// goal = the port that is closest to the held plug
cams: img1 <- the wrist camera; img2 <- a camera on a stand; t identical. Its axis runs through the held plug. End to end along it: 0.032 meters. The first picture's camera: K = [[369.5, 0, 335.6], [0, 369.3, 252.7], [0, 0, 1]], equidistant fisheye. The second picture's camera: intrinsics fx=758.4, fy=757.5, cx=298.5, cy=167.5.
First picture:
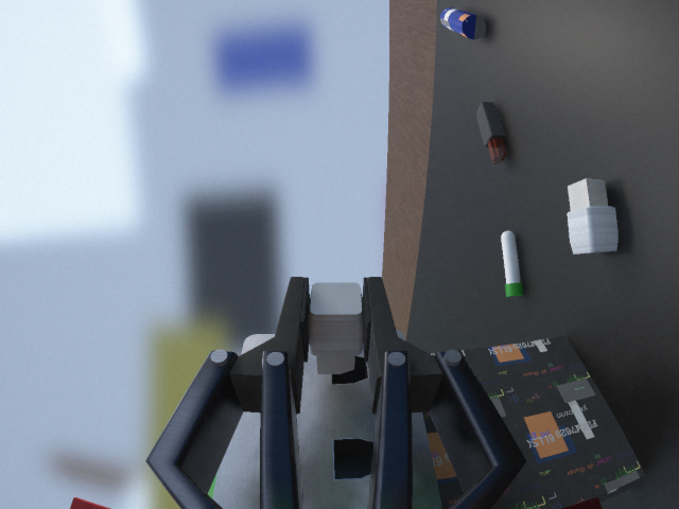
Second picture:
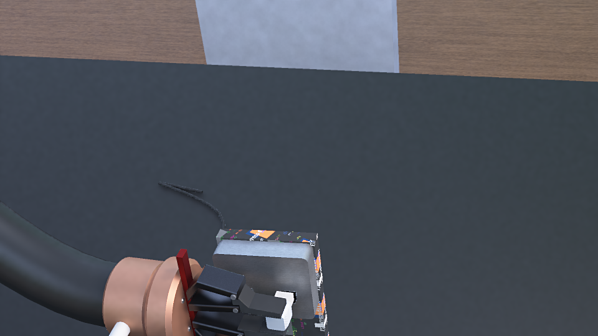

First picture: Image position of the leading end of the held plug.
[336, 359]
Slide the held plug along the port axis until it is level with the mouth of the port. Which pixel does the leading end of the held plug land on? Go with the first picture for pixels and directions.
[336, 370]
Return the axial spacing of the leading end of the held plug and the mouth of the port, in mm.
6 mm
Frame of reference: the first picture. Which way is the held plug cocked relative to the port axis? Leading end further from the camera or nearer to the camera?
Further
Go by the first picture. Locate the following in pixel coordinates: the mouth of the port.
[349, 368]
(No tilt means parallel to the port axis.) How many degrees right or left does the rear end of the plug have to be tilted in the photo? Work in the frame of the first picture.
2° left.
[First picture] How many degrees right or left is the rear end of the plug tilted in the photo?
2° right.
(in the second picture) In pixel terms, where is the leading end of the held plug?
[285, 297]
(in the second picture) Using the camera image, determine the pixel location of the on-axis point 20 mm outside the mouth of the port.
[283, 312]
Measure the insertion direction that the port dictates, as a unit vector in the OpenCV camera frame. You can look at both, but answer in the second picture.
[0.21, -0.52, 0.82]
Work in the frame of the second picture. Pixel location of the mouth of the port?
[288, 297]
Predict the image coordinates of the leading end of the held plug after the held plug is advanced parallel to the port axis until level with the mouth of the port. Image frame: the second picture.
[287, 292]
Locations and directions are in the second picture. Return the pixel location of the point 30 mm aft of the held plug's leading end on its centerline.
[275, 321]
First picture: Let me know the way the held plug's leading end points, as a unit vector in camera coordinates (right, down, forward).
[0.00, 0.83, 0.56]
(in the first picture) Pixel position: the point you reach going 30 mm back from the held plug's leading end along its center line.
[336, 301]
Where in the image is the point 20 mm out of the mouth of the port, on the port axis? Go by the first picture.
[348, 332]
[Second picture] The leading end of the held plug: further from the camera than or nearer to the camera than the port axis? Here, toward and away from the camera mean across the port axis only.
Nearer
